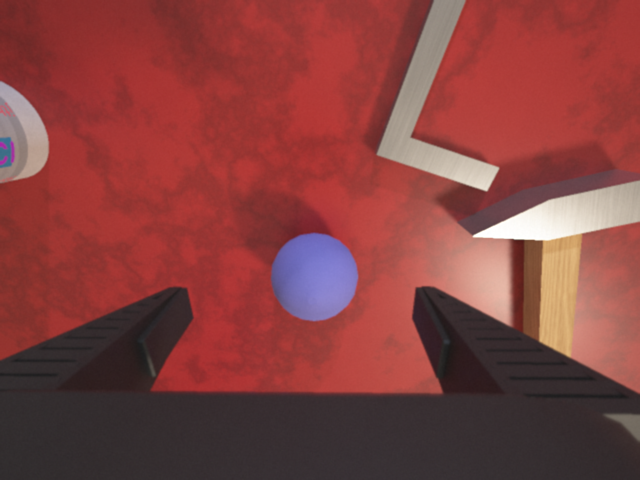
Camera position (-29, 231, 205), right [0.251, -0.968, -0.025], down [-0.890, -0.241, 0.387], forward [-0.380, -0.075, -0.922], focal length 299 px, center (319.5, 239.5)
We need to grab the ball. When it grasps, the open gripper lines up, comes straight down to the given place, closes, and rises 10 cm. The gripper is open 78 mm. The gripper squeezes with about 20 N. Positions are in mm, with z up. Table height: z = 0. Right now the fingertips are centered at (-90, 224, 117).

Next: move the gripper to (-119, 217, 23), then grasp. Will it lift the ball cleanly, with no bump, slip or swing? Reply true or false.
true

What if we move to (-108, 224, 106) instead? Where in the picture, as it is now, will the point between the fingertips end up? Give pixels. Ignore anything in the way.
(293, 323)

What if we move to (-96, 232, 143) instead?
(260, 368)
